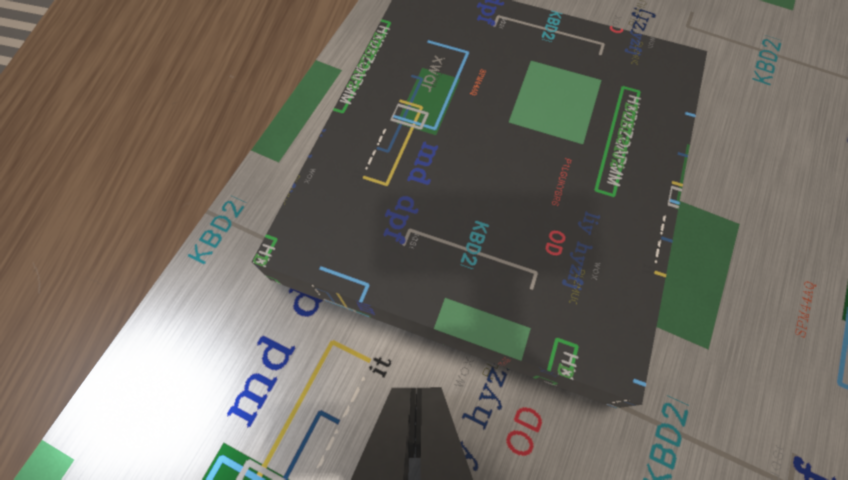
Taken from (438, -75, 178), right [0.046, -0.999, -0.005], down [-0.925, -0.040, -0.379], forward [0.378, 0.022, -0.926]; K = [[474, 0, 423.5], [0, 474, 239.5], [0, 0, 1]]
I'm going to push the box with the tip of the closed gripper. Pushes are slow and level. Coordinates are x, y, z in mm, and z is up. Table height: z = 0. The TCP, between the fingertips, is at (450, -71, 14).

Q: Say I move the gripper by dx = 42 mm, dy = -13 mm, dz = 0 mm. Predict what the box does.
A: It slides along with almost no turn.
